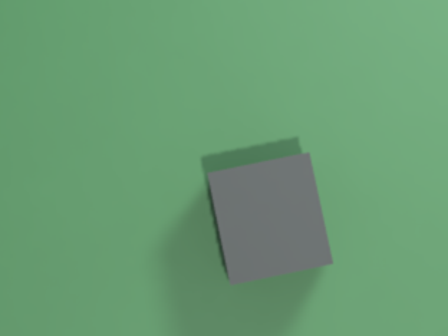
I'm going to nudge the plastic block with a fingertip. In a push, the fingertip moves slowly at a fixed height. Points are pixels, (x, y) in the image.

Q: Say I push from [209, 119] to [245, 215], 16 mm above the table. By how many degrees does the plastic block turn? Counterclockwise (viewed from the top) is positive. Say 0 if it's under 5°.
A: 44
